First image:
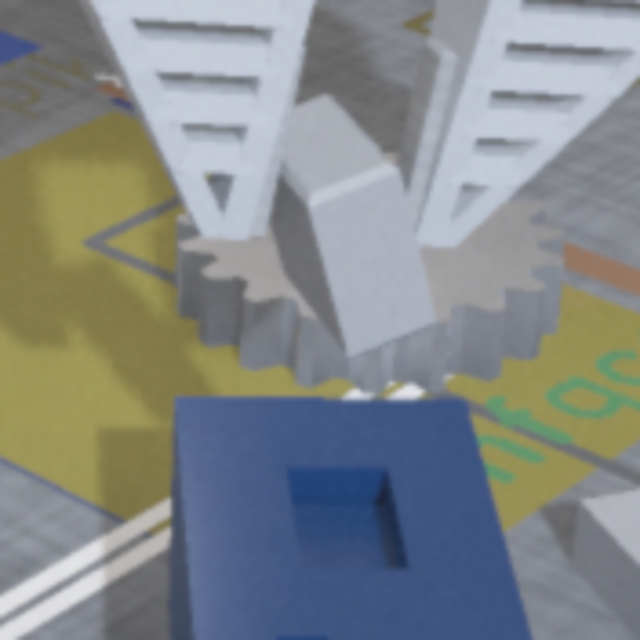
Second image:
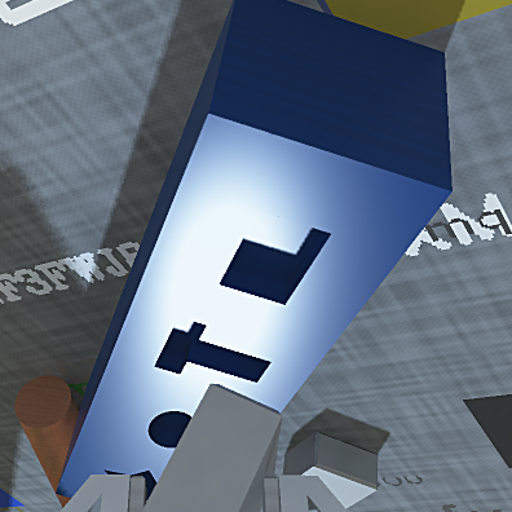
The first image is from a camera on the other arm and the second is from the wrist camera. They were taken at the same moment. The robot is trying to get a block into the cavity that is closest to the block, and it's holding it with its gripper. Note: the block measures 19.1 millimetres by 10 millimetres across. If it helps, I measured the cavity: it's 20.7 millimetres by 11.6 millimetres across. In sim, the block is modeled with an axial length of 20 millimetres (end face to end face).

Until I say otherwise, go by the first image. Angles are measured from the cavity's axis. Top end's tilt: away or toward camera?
toward

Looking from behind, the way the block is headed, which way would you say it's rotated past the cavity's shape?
Counterclockwise.

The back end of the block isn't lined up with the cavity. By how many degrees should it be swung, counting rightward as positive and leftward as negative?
+15°

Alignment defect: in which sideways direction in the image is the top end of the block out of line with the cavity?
Left

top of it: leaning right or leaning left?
left

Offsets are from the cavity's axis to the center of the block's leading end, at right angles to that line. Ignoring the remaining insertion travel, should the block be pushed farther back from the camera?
Yes.
